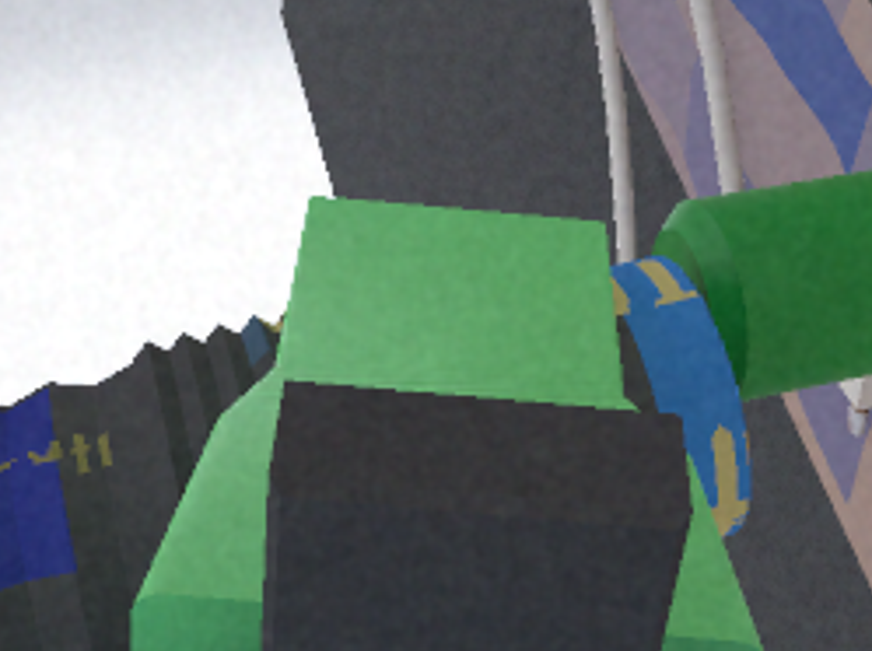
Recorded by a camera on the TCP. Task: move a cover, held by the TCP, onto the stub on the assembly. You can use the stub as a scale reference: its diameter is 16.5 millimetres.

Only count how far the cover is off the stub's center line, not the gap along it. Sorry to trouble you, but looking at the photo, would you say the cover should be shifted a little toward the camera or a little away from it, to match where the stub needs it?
away
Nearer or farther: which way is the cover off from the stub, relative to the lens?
Nearer
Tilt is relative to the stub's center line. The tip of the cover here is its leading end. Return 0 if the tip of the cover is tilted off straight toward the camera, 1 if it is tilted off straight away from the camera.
0
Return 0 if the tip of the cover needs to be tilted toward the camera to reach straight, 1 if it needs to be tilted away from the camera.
1
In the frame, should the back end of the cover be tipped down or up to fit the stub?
up
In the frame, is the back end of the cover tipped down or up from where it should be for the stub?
down
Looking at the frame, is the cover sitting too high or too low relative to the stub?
Too low
